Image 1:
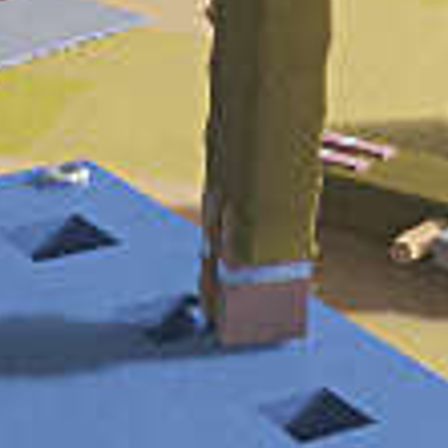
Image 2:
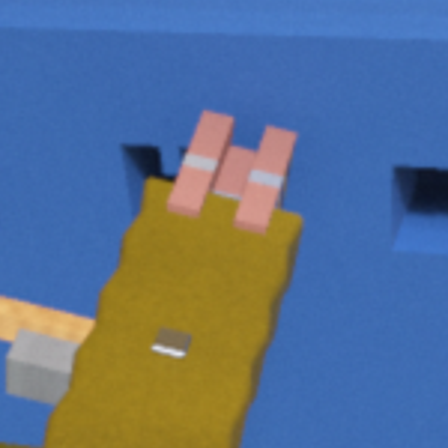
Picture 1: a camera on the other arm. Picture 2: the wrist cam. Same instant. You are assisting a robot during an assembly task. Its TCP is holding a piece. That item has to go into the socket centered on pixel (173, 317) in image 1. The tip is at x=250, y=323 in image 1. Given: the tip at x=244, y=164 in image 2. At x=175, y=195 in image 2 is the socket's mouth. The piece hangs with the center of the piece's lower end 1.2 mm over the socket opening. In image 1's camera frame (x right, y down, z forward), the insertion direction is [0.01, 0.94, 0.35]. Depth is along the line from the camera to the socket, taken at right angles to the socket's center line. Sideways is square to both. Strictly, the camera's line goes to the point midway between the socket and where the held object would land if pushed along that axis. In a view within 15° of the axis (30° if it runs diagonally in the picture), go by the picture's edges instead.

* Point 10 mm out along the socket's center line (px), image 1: x=173, y=216
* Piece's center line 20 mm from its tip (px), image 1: x=264, y=119
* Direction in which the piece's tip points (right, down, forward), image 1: [-0.03, 0.91, 0.41]
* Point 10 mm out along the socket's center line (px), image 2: x=138, y=267
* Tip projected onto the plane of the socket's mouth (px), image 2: x=248, y=155
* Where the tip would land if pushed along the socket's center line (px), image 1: x=250, y=335
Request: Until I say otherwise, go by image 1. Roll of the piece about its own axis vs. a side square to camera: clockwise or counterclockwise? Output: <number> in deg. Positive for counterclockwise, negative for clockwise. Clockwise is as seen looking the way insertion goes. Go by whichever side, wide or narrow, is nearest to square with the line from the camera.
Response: 20.5
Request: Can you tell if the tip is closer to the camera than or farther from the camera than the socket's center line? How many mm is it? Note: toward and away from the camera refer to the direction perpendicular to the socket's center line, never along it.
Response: 4 mm closer
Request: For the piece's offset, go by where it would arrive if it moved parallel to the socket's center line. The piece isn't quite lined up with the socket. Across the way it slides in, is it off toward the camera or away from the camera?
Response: toward
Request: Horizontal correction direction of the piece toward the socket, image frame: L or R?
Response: L
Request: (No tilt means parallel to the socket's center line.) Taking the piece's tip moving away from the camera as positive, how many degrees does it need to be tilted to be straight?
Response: -3.7°
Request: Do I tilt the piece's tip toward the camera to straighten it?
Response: Yes.
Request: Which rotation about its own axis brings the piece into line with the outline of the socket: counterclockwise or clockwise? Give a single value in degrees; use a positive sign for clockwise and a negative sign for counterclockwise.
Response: -13.9
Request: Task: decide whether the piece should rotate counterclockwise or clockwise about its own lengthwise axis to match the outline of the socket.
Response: Counterclockwise
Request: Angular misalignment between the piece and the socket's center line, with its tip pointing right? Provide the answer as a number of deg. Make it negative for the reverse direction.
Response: -2.6
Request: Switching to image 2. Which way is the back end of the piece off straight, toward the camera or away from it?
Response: Toward the camera, by 2.5°.
